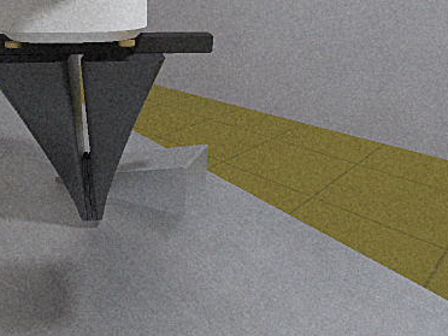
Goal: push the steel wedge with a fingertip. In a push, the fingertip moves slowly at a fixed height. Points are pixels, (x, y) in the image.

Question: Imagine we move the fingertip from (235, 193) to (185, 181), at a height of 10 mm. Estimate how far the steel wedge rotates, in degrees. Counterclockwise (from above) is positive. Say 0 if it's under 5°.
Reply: 0
